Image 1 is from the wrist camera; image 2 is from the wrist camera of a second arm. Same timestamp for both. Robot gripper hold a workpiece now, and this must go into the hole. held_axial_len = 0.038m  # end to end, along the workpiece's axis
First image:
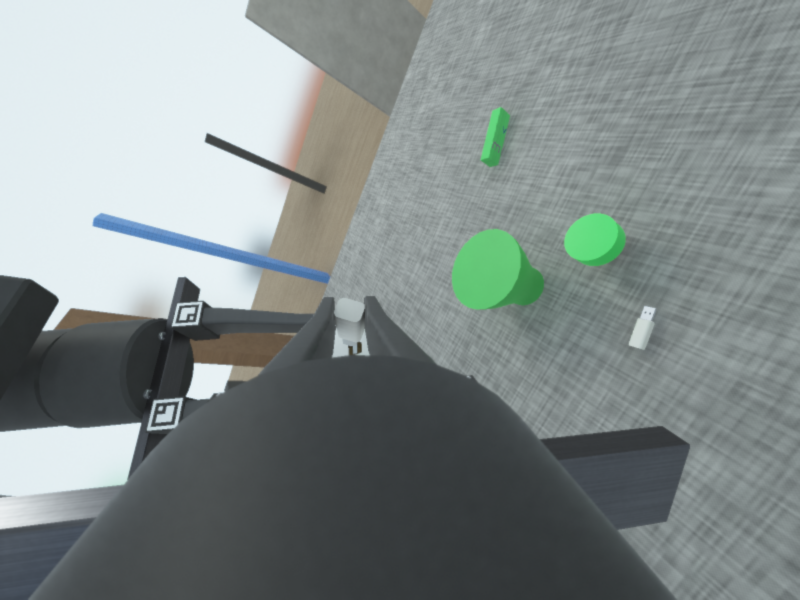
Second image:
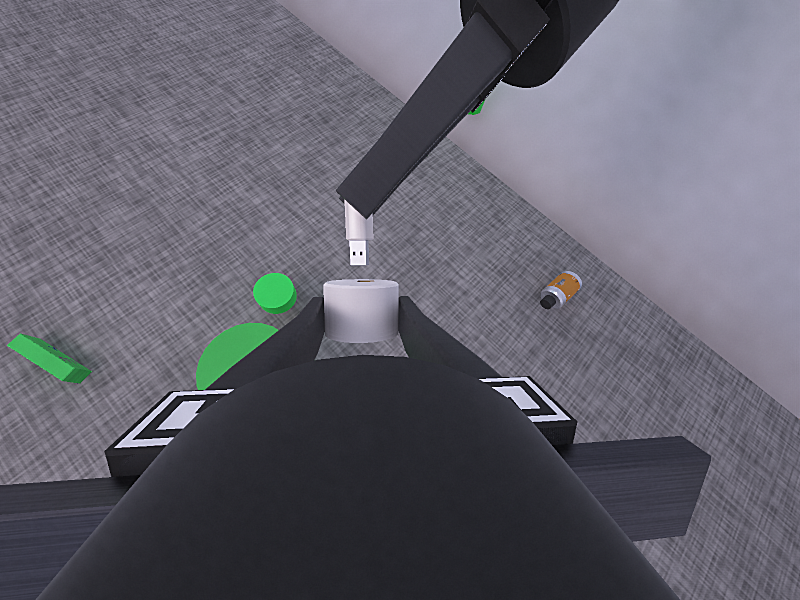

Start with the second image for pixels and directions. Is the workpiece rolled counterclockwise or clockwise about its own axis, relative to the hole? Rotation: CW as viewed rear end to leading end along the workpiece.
clockwise

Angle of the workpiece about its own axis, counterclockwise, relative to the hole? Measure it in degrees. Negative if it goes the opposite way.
-21

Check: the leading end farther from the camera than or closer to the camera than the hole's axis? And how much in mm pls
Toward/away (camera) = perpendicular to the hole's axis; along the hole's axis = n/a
2 mm closer

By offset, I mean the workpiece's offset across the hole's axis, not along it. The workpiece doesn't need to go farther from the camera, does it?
Yes, it does.

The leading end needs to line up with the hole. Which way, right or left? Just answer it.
right

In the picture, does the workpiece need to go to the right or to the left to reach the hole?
It needs to go to the right.
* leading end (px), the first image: (351,339)
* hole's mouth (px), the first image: (355,347)
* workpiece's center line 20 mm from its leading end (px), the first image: (350,325)
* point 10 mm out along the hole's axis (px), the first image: (355,342)
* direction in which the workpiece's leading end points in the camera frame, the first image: [-0.11, 0.46, 0.88]
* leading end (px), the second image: (361,265)
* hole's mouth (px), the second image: (365,281)
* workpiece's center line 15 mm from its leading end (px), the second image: (359,233)
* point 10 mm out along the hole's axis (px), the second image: (365,260)
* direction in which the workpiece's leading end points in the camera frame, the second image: [0.01, 0.98, 0.18]
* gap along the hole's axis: 8 mm
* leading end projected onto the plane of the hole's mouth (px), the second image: (361,281)
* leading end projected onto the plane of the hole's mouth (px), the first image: (351,343)
